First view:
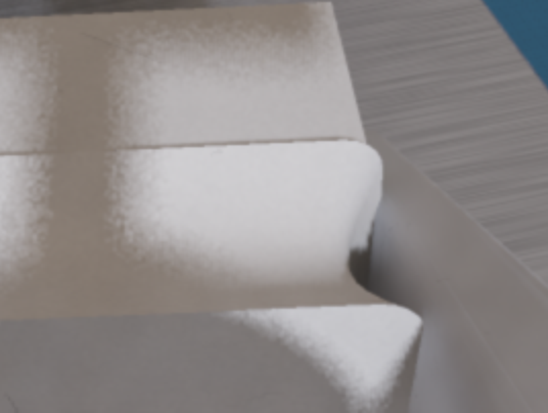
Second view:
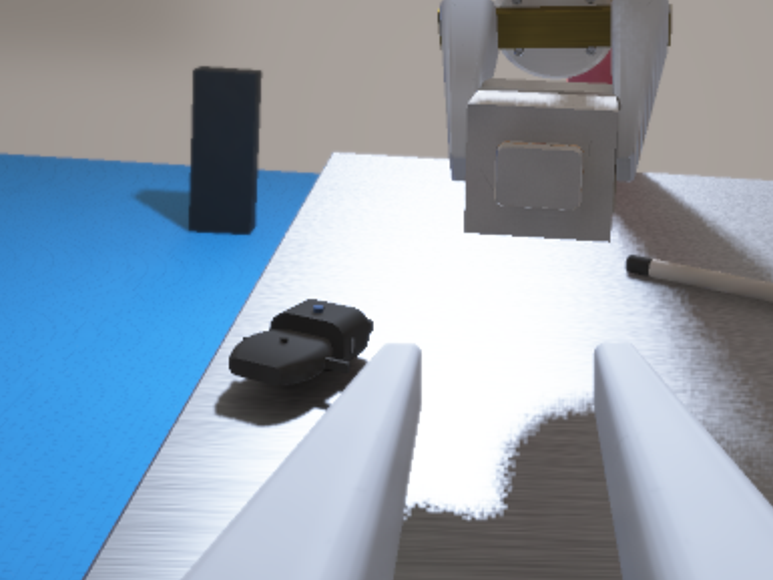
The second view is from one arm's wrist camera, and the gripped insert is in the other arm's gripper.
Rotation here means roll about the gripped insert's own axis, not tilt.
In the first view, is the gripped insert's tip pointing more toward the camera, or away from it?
away
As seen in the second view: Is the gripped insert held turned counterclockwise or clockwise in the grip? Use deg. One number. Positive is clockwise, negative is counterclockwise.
3
